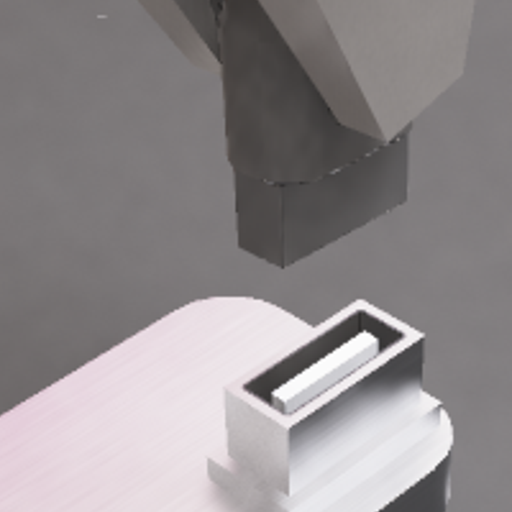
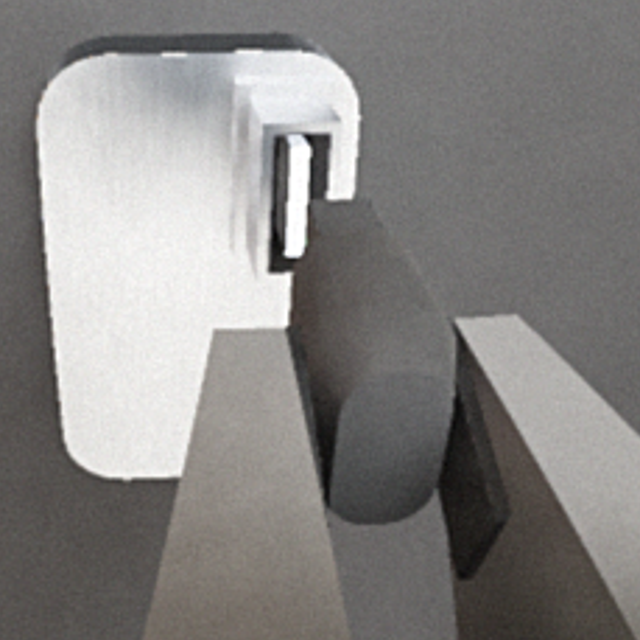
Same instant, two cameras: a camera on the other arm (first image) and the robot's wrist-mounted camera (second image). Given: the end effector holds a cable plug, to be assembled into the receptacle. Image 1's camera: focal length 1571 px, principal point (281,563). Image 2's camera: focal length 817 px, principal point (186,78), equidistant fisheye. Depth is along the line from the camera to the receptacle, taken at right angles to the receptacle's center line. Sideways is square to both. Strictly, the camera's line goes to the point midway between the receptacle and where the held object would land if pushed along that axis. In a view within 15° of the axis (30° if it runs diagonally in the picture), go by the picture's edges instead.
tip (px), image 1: (324,224)
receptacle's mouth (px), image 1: (325,360)
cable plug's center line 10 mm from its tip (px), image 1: (322,147)
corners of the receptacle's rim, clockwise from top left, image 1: (243,387), (360,310), (405,335), (287,415)
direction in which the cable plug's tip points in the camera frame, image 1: [0.04, 0.75, 0.66]
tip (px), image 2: (331,279)
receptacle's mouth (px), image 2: (298,205)
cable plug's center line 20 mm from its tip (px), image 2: (362,371)
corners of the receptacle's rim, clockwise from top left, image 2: (274,135), (330,133), (320,269), (268,272)
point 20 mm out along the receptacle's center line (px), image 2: (330,275)
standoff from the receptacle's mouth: 20.9 mm
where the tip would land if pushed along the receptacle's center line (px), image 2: (298,205)
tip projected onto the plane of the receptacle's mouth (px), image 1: (325,360)

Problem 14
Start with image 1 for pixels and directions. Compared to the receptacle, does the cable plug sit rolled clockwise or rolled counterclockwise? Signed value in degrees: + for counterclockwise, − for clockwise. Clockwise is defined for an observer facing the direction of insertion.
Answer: 0

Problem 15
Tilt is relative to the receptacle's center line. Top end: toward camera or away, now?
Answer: away

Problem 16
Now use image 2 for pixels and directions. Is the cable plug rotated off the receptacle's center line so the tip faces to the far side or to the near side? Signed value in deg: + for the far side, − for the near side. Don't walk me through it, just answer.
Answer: 5

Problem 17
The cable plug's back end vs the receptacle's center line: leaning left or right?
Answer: left

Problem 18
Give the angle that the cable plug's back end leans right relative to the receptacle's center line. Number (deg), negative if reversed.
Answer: -3

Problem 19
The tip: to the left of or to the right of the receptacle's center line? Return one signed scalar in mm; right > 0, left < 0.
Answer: -0.1
